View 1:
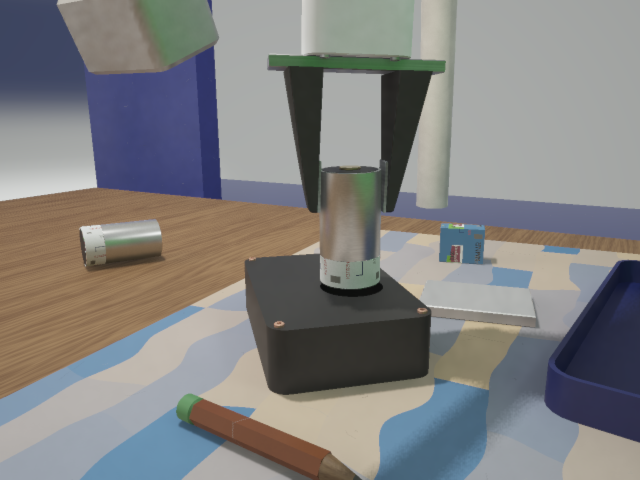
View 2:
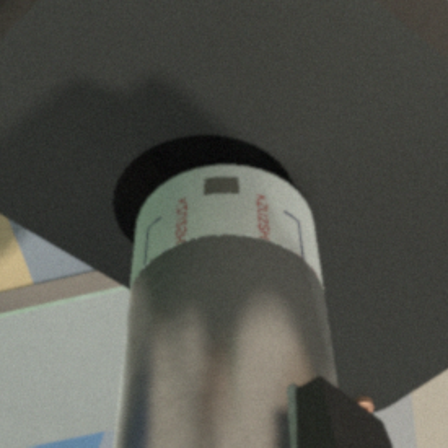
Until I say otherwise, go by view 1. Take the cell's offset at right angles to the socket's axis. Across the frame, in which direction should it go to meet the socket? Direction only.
right
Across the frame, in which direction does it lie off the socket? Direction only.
left
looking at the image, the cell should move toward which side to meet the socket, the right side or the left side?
the right side
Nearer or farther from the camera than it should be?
farther
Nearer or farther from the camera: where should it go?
nearer
